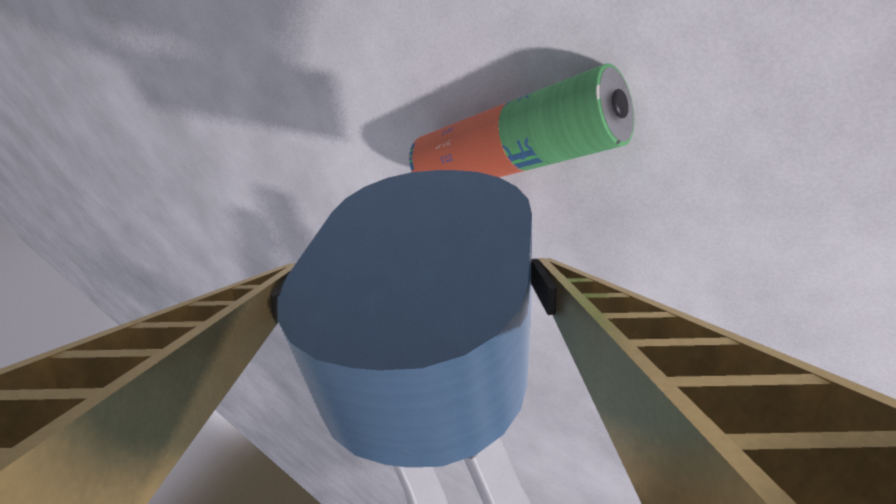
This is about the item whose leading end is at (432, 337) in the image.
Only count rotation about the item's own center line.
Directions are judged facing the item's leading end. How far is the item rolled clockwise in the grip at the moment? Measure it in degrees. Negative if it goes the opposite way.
-11
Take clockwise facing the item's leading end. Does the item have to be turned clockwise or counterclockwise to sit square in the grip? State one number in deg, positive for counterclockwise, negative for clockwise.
-11
